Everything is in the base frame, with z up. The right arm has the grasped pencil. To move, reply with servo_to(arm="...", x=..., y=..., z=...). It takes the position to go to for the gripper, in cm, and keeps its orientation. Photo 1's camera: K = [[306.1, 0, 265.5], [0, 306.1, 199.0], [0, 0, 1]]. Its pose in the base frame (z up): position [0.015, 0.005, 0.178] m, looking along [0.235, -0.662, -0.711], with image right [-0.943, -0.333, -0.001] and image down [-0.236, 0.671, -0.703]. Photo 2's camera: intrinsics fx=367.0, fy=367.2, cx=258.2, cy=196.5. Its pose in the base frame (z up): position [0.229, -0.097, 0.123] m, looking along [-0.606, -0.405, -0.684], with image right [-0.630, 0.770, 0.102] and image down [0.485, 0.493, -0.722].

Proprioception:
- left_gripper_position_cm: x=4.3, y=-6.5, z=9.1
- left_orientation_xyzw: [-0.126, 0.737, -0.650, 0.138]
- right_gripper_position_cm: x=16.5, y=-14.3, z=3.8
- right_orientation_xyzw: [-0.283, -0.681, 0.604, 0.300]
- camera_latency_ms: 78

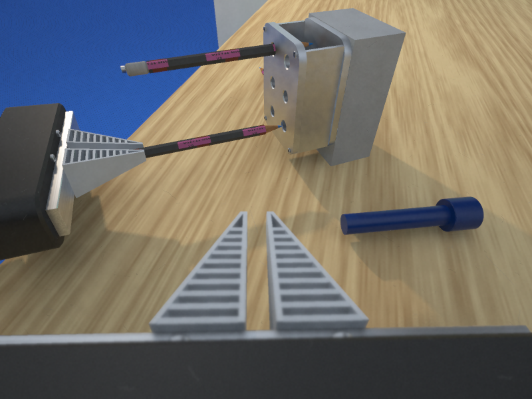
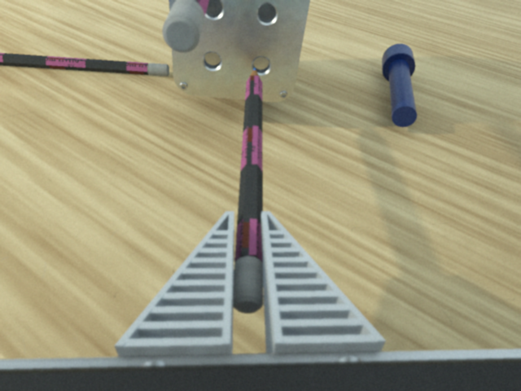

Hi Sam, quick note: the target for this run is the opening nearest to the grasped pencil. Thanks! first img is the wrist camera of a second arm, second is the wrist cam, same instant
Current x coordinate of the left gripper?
4.3 cm
